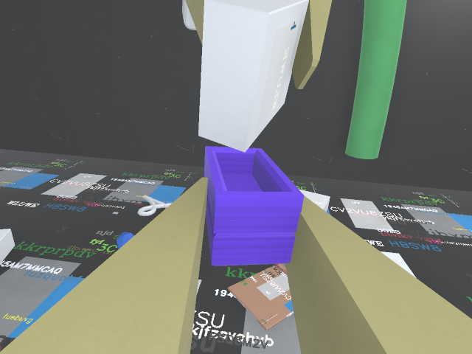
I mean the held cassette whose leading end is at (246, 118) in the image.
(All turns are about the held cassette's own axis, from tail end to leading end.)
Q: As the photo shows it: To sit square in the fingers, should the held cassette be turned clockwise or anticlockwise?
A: Anticlockwise
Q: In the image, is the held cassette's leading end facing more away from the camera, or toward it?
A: Away
